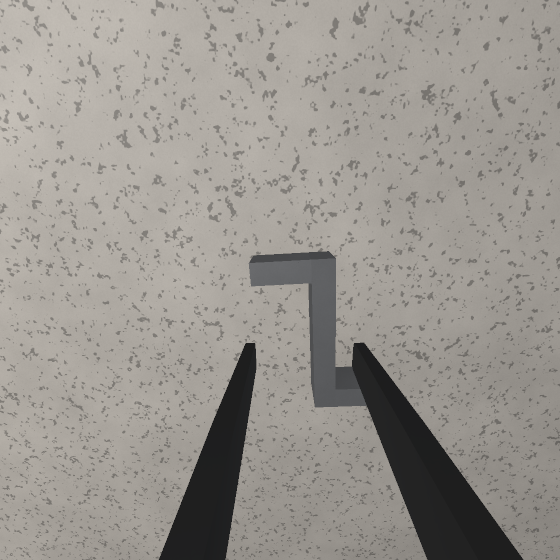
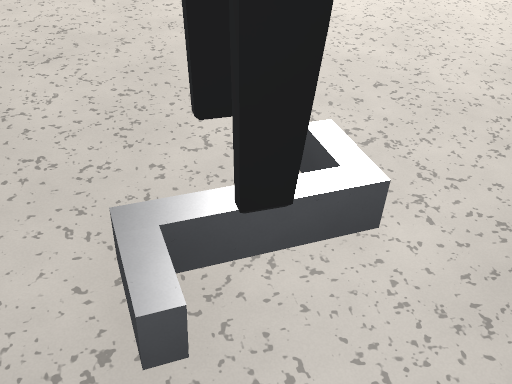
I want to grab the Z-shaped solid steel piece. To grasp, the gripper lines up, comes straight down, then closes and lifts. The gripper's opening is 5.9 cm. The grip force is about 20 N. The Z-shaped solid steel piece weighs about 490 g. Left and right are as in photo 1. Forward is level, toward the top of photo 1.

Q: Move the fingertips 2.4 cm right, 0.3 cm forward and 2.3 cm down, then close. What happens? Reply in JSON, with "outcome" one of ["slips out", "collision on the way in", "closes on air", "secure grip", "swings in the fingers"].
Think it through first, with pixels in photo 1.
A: Open fingertips: (293, 332) and (378, 331)
Their height above the table: 1.0 cm
Way in: clear.
The fingers overlap it by 1.4 cm from their tips.
Width at the pads: 1.4 cm
Once gripped, the pads press on it head-on.
Weight: about 490 g
Center of mass: (321, 330), 0.2 cm horizontally from the middle of where it's gripped
The pads can hold that.
Answer: {"outcome": "secure grip"}

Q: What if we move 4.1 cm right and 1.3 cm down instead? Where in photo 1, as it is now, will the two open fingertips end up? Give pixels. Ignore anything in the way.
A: (320, 343) and (409, 343)

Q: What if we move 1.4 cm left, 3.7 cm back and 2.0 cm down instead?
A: (241, 383) and (322, 383)
